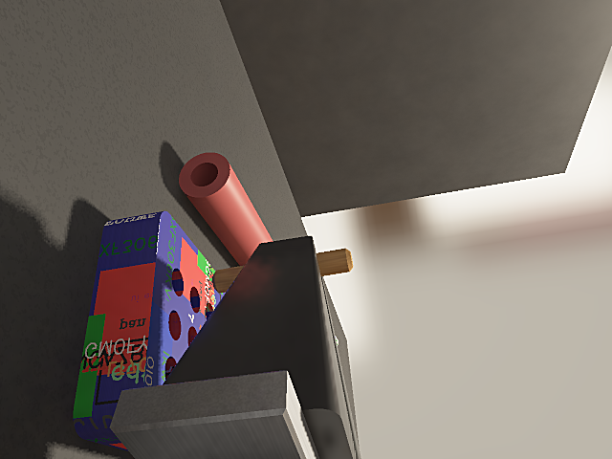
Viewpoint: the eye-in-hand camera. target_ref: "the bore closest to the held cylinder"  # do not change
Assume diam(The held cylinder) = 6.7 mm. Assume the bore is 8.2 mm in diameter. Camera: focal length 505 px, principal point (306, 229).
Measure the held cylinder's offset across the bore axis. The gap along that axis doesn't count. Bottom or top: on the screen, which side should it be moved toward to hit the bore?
top

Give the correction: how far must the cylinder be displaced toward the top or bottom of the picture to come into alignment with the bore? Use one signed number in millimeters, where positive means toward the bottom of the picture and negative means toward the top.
-1.6 mm

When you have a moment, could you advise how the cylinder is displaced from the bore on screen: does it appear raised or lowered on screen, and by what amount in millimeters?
Lowered, 1.6 mm

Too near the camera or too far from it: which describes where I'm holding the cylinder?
Too far from it.

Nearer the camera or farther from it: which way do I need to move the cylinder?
Nearer the camera.
